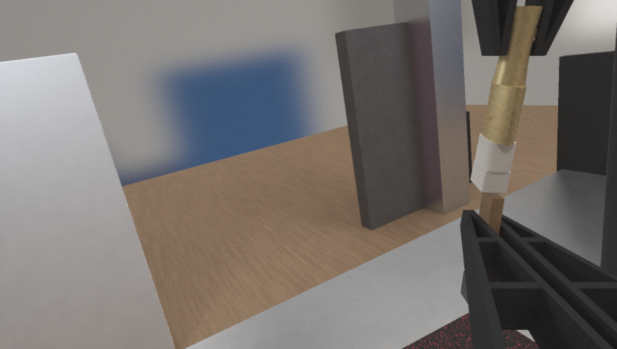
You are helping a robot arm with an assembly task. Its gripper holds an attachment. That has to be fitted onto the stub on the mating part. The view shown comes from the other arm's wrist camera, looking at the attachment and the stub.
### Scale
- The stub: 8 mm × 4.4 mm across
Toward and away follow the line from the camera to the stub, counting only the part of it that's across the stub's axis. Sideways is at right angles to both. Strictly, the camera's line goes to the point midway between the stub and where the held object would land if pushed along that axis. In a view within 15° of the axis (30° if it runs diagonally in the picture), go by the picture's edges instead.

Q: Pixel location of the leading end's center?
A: (487, 186)
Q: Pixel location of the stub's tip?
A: (493, 194)
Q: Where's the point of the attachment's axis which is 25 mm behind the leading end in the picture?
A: (501, 118)
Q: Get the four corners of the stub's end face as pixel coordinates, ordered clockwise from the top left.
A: (482, 191), (493, 191), (504, 198), (492, 198)
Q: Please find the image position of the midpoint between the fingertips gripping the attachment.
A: (513, 55)
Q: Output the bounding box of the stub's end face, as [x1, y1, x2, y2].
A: [482, 191, 504, 198]
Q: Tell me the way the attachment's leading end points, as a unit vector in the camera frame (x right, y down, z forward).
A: [-0.01, 0.93, 0.36]
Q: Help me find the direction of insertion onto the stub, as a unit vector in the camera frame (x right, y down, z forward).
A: [0.00, 0.96, 0.29]
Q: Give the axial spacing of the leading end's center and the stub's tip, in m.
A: 0.003
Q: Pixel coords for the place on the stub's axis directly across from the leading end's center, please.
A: (494, 186)
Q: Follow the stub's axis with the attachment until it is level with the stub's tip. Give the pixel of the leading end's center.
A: (486, 194)
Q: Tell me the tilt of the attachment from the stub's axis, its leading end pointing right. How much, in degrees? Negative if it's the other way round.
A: -2
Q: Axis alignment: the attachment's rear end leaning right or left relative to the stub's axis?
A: right
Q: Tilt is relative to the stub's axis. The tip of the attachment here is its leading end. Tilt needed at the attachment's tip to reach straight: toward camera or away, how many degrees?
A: Toward, 3°
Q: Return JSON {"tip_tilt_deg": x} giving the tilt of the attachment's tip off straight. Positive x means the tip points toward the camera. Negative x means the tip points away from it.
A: {"tip_tilt_deg": -3}
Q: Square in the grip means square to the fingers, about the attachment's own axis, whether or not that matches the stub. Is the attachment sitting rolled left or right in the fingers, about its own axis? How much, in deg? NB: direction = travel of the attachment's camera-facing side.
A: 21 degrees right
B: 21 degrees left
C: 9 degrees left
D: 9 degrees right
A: C
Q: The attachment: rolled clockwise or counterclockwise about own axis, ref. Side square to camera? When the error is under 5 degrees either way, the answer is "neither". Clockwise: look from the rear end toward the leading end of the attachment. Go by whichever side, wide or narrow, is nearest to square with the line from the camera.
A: counterclockwise
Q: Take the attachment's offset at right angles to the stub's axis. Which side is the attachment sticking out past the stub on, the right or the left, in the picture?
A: left
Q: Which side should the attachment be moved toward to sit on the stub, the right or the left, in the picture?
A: right
